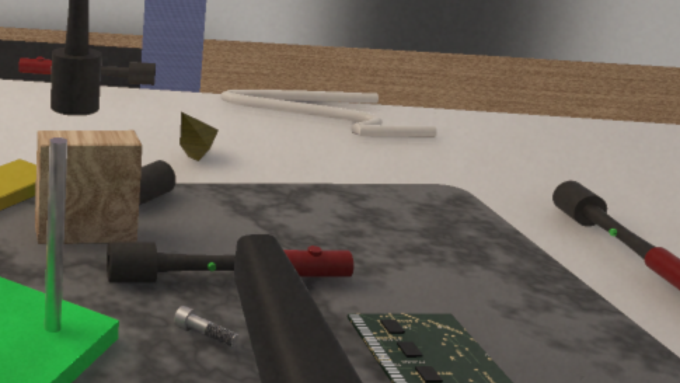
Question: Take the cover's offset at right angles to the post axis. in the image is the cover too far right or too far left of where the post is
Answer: too far right
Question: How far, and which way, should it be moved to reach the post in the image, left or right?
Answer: 5 mm left
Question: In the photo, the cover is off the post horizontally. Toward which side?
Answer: The right side
